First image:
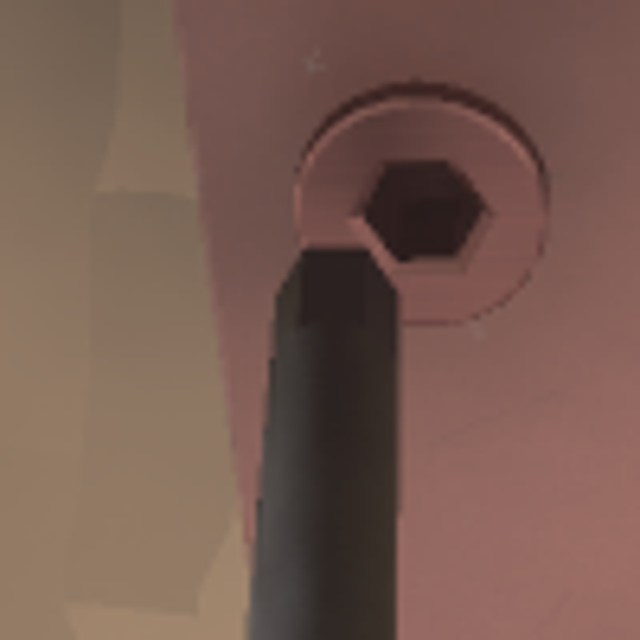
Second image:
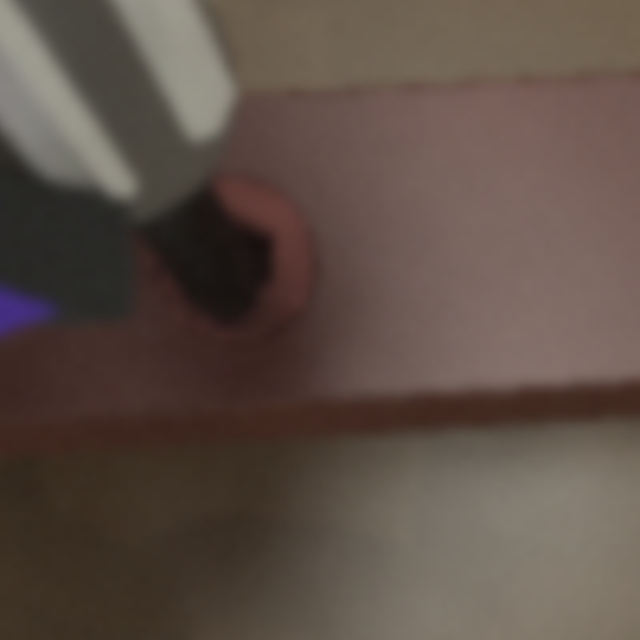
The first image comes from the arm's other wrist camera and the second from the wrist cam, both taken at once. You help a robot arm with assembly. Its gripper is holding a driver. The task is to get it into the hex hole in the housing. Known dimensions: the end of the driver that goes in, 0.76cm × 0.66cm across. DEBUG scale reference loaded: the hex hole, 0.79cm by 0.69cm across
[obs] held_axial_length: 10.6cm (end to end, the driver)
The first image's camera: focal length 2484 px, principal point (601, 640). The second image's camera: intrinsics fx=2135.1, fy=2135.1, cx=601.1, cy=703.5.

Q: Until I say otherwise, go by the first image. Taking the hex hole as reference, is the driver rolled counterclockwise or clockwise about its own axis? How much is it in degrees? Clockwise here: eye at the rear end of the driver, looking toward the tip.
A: Clockwise, 2 deg
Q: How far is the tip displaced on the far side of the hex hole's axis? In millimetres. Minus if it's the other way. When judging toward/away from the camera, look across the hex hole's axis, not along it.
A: 1
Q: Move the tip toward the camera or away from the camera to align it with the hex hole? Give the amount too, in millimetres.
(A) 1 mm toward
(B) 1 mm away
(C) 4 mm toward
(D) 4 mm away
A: A
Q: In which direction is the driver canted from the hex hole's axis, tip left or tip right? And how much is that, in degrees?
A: Left, 3 deg
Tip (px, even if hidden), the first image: (338, 291)
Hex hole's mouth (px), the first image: (421, 219)
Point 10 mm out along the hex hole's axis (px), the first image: (412, 297)
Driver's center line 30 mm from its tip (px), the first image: (324, 579)
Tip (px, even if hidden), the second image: (226, 287)
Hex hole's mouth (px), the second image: (233, 256)
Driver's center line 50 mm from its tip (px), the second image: (122, 126)
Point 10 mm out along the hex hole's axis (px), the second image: (218, 236)
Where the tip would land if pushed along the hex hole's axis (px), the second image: (238, 303)
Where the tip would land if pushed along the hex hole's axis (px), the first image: (348, 223)
